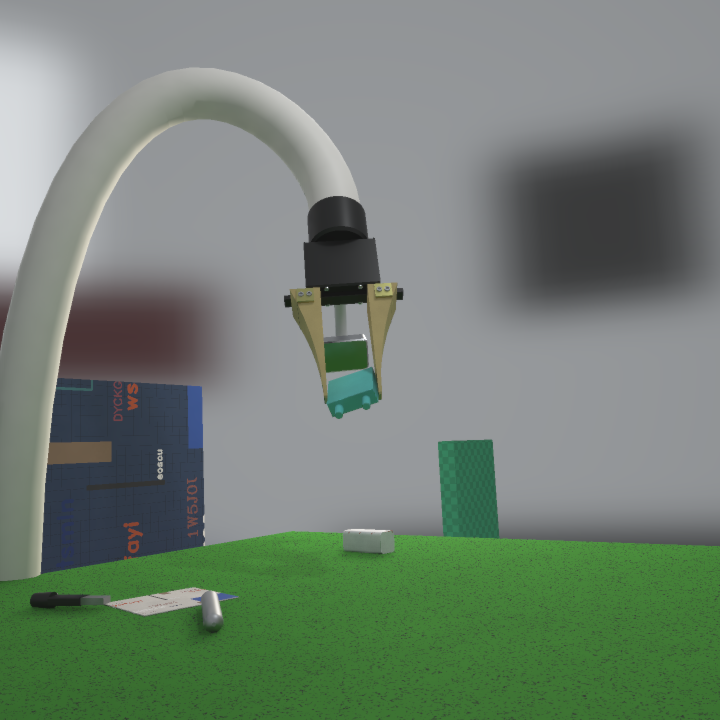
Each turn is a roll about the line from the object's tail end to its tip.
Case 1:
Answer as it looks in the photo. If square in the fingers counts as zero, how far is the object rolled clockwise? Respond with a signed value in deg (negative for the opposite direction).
-18.1

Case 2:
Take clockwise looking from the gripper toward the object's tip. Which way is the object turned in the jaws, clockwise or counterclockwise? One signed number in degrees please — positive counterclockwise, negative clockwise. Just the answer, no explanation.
-18.1
